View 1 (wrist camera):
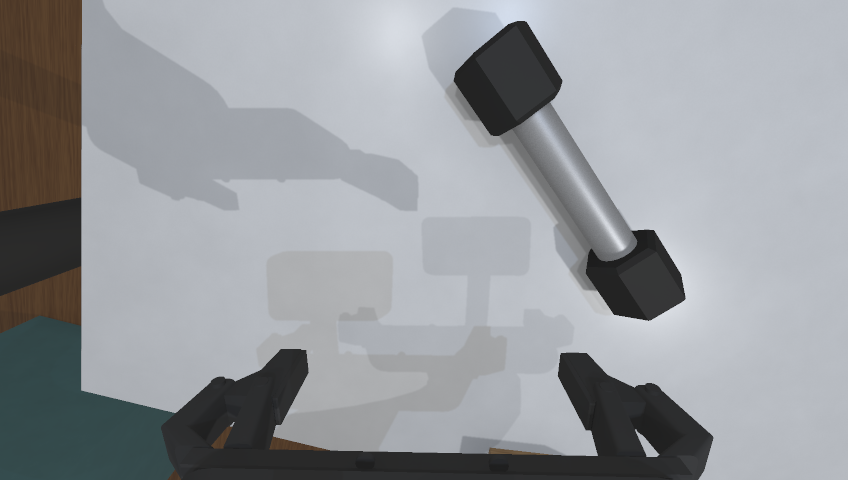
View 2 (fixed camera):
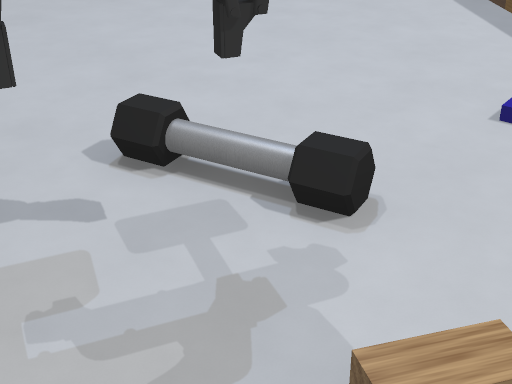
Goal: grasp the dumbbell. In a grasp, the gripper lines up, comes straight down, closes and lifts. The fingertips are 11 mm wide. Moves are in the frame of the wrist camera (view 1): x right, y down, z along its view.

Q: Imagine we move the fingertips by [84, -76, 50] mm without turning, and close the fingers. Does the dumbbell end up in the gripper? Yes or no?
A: No

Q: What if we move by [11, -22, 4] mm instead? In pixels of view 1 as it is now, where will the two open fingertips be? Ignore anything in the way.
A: [336, 304] and [581, 307]

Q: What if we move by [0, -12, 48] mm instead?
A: [336, 310] and [525, 312]
